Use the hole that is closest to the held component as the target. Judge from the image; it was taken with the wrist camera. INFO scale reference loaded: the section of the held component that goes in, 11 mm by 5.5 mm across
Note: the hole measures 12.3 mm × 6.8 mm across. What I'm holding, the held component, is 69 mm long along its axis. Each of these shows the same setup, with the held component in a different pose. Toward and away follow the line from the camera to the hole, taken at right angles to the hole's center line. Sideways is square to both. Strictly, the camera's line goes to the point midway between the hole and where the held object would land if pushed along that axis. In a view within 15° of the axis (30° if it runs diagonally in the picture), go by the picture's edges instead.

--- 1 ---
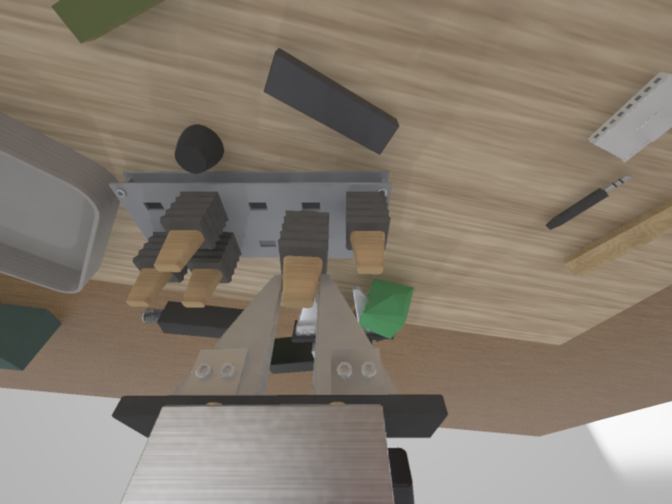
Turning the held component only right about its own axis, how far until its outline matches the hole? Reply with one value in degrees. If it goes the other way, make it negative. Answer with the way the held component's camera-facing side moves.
-4

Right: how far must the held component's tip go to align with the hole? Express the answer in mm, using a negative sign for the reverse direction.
0

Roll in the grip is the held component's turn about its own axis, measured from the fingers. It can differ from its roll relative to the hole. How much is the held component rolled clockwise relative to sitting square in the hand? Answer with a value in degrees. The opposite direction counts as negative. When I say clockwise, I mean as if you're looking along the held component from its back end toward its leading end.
4

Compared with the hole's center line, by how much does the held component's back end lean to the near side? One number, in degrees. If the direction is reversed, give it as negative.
4

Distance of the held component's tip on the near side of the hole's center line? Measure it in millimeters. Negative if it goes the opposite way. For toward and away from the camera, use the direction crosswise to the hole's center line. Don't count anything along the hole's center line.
2
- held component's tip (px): (309, 214)
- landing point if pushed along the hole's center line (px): (310, 204)
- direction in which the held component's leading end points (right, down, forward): [0.00, -0.66, 0.75]

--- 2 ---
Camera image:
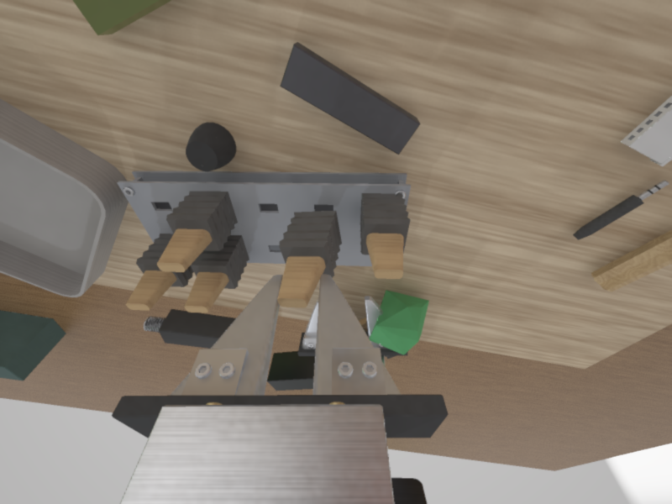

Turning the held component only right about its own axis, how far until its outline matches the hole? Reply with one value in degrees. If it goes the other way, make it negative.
8

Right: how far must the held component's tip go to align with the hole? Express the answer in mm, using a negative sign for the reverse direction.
0

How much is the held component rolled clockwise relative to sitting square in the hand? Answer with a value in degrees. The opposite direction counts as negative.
-8

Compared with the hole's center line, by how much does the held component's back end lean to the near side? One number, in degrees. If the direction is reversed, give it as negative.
-1

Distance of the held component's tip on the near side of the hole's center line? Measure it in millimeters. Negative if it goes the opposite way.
-2
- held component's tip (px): (323, 214)
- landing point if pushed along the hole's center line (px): (324, 211)
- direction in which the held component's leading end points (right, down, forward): [0.17, -0.66, 0.73]

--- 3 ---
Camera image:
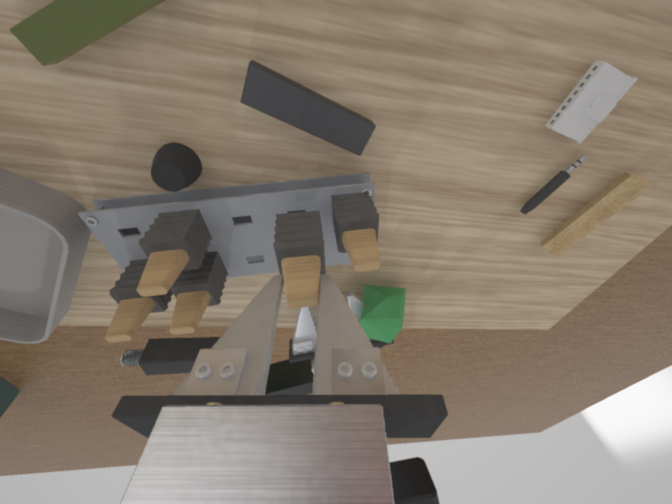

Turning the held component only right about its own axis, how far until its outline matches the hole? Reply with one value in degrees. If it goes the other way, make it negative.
-2

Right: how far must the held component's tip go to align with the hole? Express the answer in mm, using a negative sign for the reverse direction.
-1

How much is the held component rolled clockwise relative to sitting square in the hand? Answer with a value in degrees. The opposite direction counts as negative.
0

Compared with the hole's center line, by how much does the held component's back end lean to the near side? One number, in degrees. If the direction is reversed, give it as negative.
0

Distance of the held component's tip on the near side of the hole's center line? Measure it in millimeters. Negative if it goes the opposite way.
3
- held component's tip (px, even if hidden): (299, 215)
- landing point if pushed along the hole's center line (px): (299, 210)
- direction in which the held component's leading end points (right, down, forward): [-0.12, -0.65, 0.75]

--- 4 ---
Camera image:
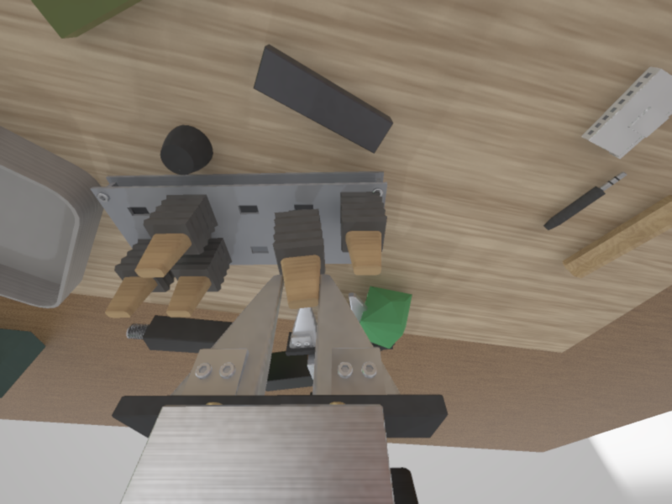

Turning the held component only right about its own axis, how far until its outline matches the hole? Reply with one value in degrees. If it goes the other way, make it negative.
0

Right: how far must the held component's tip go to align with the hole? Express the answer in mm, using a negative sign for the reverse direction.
3

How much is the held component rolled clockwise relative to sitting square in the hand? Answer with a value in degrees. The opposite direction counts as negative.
0

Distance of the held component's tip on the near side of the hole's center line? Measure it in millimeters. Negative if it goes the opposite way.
-1
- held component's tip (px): (298, 213)
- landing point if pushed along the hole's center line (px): (298, 209)
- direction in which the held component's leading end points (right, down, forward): [-0.13, -0.67, 0.73]

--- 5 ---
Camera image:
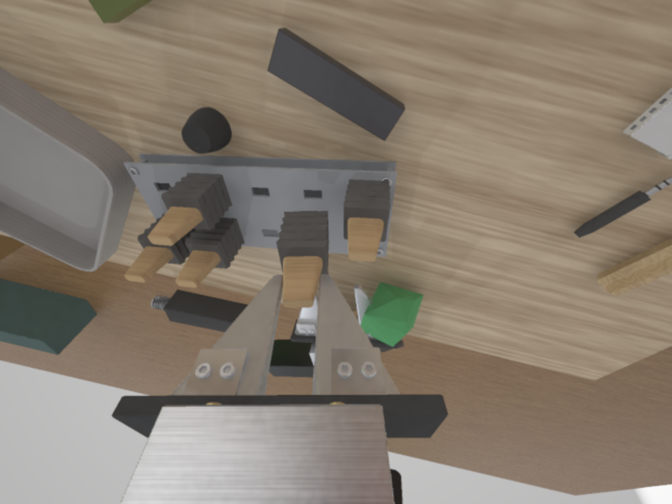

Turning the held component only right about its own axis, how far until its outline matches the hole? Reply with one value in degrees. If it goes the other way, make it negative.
-1

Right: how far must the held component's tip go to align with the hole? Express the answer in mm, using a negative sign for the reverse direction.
-3

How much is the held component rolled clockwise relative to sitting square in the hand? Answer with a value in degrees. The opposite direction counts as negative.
0

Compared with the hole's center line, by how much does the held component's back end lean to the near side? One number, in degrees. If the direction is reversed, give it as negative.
3

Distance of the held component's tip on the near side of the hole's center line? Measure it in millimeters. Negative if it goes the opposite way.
-7
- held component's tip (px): (309, 214)
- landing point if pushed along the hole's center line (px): (313, 204)
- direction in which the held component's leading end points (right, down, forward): [0.00, -0.66, 0.75]

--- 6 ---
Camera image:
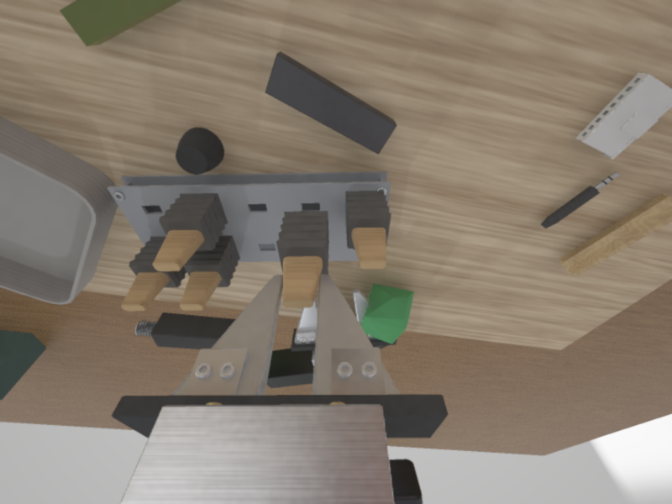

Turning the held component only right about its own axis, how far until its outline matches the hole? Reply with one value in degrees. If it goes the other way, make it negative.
0

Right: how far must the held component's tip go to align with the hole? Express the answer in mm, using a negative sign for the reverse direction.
0

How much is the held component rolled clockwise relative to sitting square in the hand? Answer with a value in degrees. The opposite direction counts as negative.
0

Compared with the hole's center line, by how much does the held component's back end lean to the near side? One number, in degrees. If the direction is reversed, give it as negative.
0

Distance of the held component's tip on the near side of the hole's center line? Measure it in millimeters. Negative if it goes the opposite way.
2
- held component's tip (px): (309, 214)
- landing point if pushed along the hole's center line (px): (310, 204)
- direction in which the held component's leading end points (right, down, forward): [0.00, -0.66, 0.75]

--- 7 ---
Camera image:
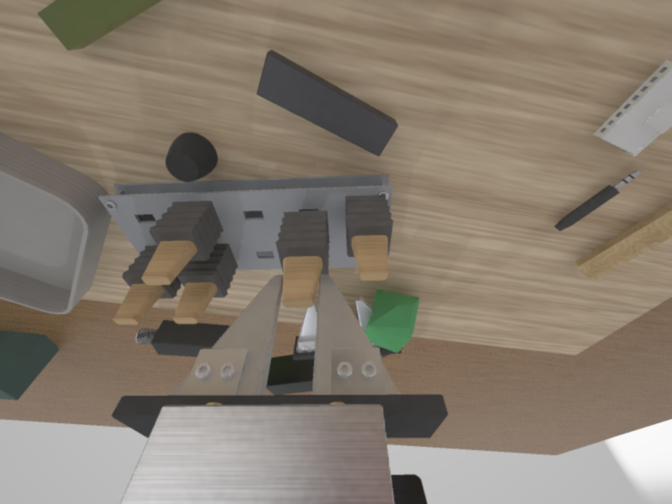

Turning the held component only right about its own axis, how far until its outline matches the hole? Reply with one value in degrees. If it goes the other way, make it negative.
0

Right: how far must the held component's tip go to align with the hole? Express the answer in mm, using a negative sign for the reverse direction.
0

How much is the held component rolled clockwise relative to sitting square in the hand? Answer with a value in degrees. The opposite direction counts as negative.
-1

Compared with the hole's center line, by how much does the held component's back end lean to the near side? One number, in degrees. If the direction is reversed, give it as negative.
0

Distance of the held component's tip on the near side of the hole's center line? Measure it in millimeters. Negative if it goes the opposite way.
0
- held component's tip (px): (309, 214)
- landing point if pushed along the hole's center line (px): (309, 213)
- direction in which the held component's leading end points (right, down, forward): [0.00, -0.66, 0.75]

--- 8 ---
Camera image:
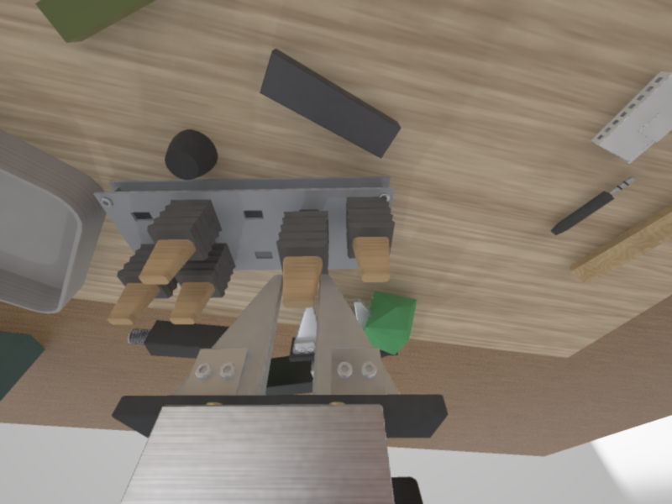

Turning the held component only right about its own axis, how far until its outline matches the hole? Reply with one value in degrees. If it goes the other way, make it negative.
0

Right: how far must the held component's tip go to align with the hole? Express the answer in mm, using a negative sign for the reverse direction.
0

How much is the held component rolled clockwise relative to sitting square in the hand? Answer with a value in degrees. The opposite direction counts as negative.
0

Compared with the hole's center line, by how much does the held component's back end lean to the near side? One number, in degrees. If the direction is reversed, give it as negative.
0

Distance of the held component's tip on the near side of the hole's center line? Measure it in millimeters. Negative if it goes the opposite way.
0
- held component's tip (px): (309, 214)
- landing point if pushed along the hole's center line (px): (309, 214)
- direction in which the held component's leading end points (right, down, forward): [0.00, -0.66, 0.75]
